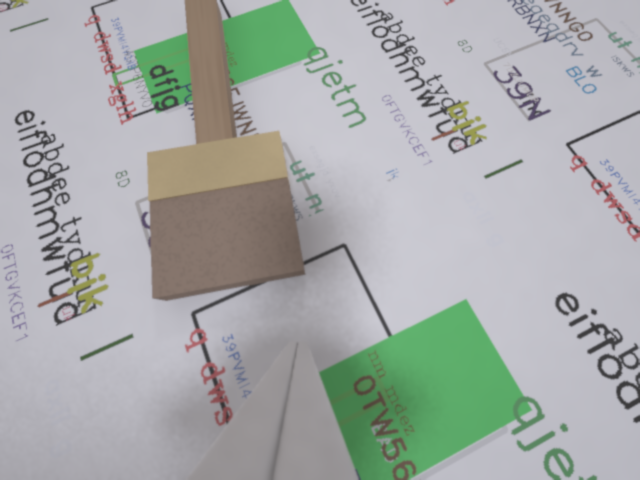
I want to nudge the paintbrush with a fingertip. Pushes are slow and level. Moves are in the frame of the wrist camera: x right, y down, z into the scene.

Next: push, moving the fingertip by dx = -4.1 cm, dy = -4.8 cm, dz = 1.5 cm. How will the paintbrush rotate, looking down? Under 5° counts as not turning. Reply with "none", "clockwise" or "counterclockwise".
clockwise

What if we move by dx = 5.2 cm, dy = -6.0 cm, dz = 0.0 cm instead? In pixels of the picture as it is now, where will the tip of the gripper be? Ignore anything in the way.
(423, 215)
